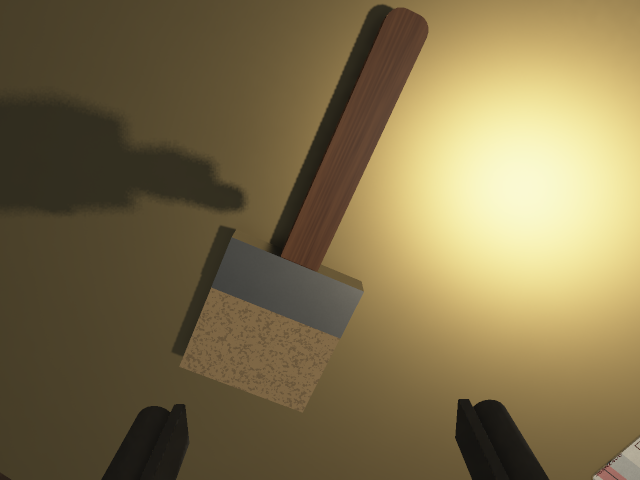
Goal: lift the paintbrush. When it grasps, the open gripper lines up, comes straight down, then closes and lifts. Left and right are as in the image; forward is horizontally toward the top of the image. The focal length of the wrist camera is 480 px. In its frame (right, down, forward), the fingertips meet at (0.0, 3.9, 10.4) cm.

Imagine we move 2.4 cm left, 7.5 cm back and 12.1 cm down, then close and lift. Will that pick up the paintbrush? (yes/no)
no

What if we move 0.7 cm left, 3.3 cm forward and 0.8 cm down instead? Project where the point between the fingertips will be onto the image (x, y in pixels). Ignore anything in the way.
(290, 263)

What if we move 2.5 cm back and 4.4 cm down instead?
(320, 398)
